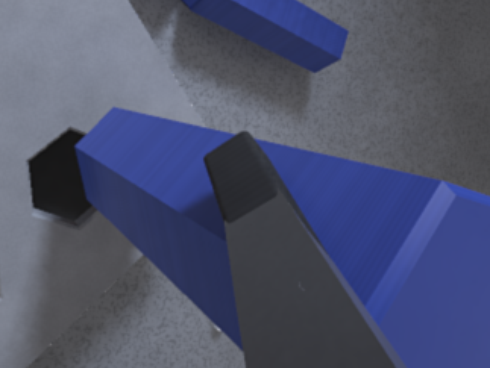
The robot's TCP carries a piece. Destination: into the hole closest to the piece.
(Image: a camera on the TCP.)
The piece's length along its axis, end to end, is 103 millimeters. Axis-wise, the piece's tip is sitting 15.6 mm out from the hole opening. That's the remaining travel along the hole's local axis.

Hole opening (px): (75, 178)
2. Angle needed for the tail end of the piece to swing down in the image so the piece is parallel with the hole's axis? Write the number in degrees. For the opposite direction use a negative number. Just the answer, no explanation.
0
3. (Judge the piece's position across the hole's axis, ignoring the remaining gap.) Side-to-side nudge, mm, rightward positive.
-13.1 mm
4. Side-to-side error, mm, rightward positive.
13.1 mm
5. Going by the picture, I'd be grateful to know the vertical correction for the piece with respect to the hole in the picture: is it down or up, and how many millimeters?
Down, 10.1 mm
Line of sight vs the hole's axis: 22°
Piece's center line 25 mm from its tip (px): (155, 174)
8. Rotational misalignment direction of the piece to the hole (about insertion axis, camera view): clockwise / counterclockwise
counterclockwise
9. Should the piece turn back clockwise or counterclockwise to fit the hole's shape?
clockwise
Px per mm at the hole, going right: 2.6
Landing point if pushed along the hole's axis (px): (107, 149)
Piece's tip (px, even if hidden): (123, 157)
